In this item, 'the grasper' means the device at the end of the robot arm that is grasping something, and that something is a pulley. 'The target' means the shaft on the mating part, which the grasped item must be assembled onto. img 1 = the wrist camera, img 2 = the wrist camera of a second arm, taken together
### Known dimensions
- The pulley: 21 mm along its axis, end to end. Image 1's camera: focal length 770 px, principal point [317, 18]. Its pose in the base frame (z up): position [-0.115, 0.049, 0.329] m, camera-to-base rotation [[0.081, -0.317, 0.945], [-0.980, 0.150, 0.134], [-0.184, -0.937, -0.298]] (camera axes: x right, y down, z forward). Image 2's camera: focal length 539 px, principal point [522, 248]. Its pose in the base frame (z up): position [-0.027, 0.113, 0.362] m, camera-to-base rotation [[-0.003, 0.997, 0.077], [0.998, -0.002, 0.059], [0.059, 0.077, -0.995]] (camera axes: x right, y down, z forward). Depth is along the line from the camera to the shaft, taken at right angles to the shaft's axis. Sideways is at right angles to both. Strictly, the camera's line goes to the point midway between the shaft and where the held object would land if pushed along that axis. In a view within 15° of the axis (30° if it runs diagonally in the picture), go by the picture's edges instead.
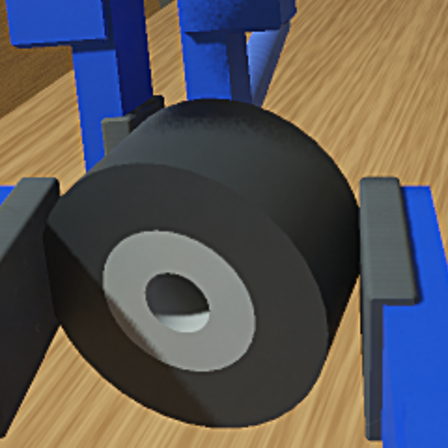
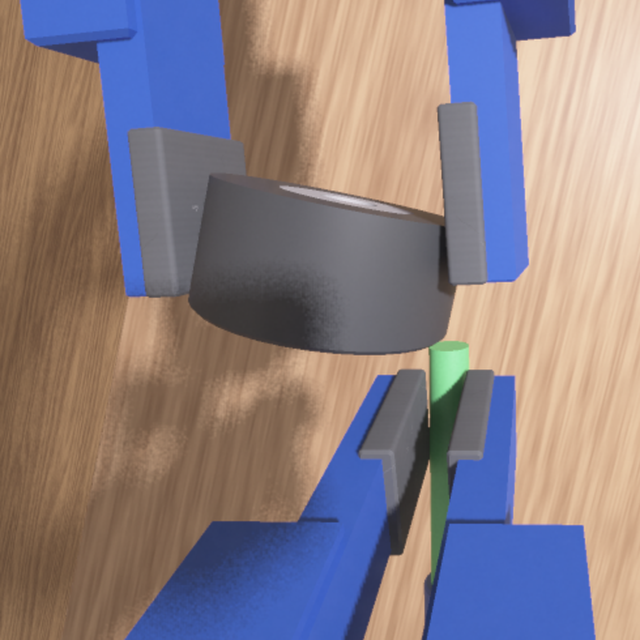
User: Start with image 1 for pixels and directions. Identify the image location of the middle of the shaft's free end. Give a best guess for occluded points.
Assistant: [164, 286]

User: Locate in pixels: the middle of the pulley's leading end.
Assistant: [235, 218]

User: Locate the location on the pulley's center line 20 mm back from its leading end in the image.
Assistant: [180, 297]

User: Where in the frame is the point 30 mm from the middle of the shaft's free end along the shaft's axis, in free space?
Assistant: [111, 413]

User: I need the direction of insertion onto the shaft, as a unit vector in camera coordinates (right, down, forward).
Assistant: [0.08, -0.31, 0.95]

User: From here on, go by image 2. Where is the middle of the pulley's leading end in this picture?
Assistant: [327, 314]

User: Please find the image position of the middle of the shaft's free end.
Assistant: [448, 345]

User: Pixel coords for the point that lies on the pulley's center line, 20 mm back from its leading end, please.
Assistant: [348, 206]

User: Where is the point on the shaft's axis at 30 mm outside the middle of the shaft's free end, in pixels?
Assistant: [447, 210]

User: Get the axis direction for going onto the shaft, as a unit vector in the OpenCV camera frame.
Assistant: [0.00, 1.00, 0.08]

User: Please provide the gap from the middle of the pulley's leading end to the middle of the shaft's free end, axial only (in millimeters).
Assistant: 11.3 mm

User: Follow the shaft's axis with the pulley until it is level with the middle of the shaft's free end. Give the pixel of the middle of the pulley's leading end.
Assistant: [328, 374]

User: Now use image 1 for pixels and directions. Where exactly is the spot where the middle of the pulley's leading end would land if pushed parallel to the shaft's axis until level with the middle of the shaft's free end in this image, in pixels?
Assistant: [247, 182]

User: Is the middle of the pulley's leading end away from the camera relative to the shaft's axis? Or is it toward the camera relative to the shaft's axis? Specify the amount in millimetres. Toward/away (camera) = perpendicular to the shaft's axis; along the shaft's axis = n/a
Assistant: Toward, 27.3 mm

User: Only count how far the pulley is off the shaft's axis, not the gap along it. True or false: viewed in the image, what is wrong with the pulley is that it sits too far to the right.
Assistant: True

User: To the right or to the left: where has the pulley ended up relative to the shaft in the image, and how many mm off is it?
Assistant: To the right, 7.5 mm

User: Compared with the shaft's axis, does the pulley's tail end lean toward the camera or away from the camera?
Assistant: Away

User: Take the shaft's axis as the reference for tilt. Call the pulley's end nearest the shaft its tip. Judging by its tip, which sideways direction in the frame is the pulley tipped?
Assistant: Right

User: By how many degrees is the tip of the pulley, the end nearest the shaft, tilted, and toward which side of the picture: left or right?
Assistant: 11° to the right
